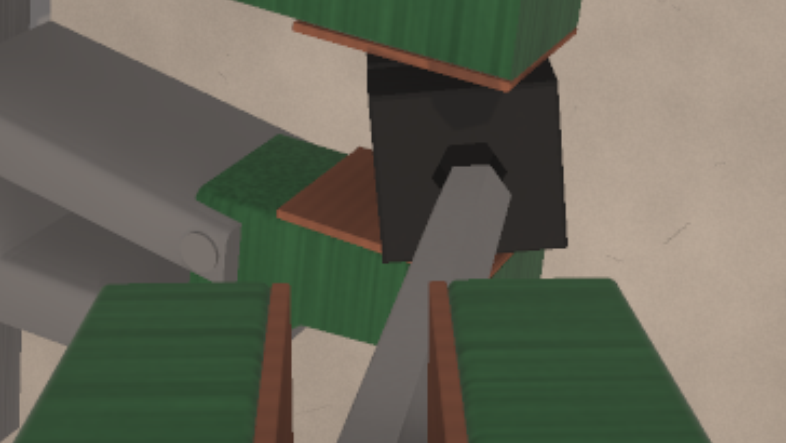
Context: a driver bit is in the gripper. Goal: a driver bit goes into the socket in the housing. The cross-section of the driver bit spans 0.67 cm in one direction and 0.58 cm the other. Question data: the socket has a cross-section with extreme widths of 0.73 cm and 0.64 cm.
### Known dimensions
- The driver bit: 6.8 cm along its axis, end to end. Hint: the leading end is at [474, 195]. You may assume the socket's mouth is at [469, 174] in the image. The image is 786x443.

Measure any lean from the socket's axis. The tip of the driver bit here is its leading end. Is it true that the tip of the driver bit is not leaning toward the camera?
Yes
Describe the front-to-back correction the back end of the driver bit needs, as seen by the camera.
Leaning away from the camera
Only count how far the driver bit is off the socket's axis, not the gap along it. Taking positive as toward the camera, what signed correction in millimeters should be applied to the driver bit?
-2 mm
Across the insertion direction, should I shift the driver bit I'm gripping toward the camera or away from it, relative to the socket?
I should shift it away from the camera.
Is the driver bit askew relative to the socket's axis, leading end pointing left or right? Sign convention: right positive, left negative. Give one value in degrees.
+10
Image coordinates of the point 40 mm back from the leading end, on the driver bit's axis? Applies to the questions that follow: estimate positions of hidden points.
[409, 384]
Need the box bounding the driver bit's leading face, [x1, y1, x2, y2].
[445, 168, 504, 222]
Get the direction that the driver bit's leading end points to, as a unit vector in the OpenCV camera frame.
[0.16, -0.16, 0.97]
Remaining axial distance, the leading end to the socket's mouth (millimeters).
9 mm
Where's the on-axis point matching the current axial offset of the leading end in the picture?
[476, 211]
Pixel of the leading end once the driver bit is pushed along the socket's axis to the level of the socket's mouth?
[467, 159]
